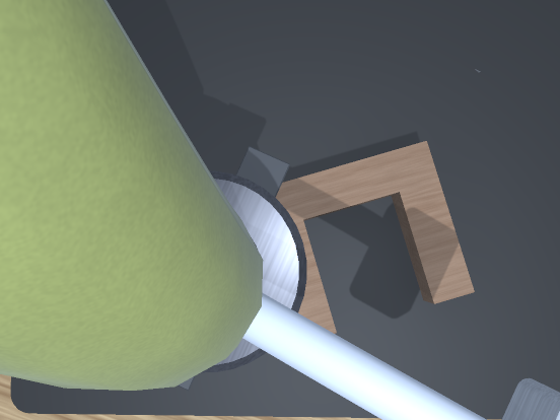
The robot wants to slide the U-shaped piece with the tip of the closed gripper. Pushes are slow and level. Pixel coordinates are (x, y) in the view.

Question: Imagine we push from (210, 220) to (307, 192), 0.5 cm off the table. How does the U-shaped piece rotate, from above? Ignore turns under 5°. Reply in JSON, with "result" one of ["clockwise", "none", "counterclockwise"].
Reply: {"result": "clockwise"}
